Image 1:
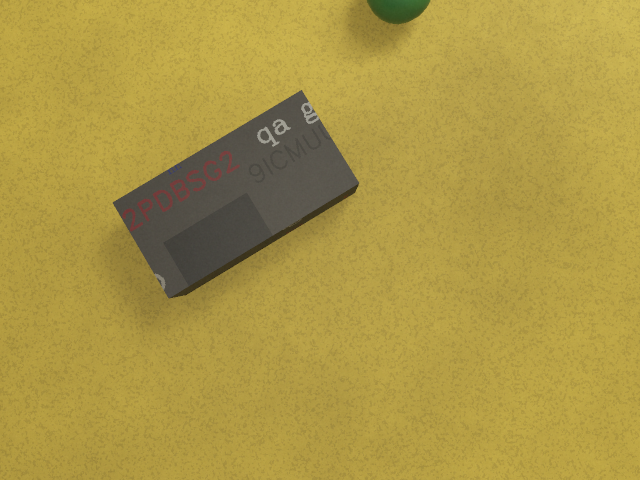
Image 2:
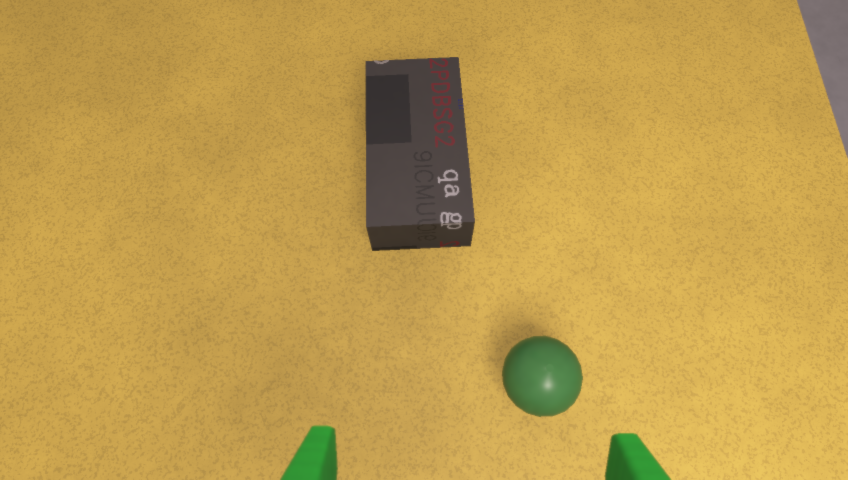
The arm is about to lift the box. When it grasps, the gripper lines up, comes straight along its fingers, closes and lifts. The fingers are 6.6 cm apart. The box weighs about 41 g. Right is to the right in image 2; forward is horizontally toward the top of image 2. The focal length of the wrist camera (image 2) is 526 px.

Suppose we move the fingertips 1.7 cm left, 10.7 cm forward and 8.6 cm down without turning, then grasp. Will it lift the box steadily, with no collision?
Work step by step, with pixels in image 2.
Open fingertips: (345, 217) and (483, 220)
Their height above the table: 3.5 cm
Way in: clear.
Between the pads: nothing. They close 0.2 cm short of it.
Answer: No.
